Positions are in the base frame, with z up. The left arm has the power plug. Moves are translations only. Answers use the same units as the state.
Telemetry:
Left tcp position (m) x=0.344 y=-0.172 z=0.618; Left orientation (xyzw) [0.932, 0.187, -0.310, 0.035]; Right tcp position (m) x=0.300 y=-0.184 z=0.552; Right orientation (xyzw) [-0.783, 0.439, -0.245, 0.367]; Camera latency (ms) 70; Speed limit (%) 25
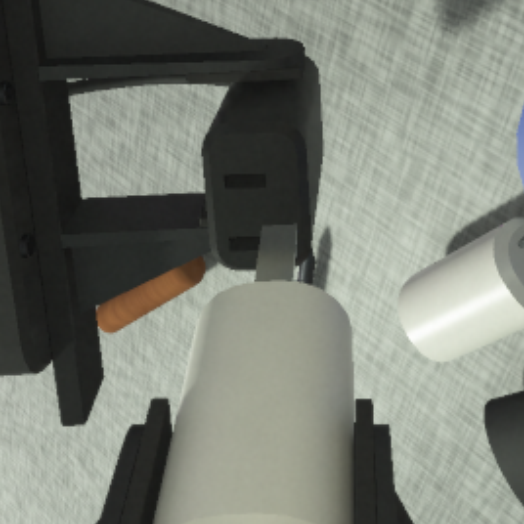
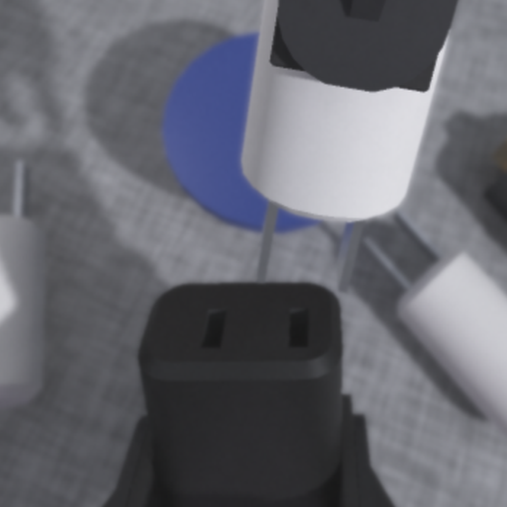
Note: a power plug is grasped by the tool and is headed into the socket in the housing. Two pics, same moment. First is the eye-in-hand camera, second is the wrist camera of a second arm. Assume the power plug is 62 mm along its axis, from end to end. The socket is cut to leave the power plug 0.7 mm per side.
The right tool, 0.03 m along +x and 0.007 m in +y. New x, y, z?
x=0.330 y=-0.177 z=0.552
